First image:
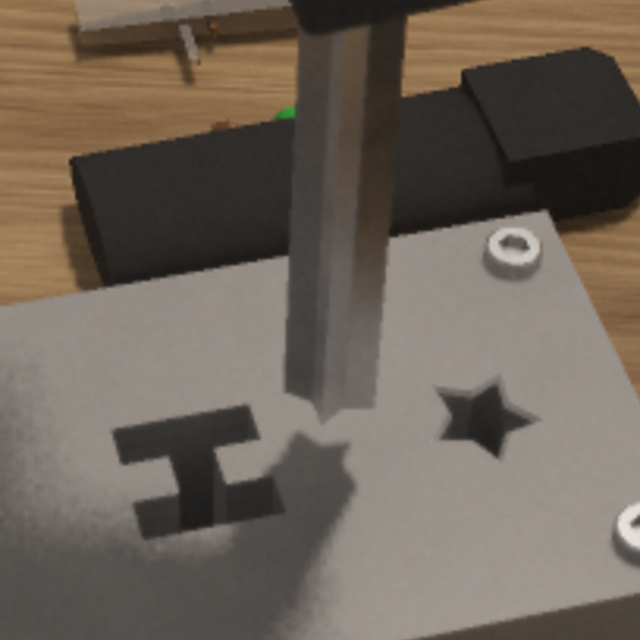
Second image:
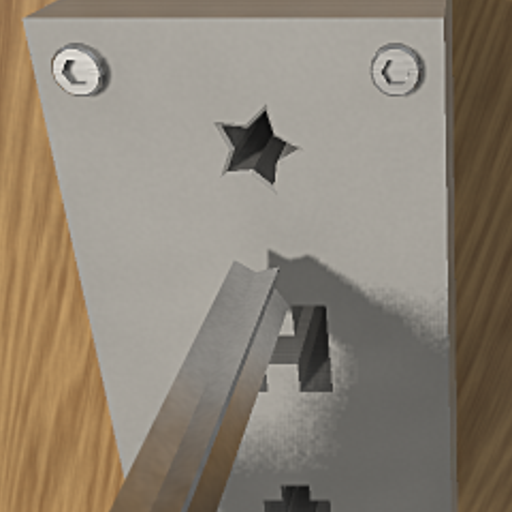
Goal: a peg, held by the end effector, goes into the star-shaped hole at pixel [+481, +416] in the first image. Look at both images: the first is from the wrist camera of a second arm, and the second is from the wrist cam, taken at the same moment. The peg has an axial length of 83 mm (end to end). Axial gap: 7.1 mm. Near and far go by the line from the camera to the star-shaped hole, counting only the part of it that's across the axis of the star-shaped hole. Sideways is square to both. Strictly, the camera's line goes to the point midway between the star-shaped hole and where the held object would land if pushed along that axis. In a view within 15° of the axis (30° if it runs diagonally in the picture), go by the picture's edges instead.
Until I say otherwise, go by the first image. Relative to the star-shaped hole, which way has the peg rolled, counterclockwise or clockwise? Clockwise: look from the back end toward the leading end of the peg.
Clockwise
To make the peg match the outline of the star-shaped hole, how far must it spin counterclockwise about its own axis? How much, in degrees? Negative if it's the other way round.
28
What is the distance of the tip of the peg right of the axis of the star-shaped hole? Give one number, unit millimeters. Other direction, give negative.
-14.0
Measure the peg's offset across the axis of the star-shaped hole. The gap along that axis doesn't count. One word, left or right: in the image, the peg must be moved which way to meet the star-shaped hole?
right
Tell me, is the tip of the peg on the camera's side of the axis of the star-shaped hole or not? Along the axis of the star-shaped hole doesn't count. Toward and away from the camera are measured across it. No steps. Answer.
Yes
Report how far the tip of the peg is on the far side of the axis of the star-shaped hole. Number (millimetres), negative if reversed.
-5.1
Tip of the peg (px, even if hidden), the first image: (331, 392)
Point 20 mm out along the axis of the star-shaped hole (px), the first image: (500, 270)
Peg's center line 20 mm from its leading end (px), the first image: (341, 240)
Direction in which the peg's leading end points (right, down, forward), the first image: [0.00, 0.71, 0.70]
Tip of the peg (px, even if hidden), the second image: (255, 288)
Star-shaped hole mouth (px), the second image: (256, 149)
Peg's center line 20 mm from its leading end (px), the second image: (217, 376)
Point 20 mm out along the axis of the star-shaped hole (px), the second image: (218, 214)
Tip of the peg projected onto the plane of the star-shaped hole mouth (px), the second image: (266, 263)
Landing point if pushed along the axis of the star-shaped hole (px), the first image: (328, 441)
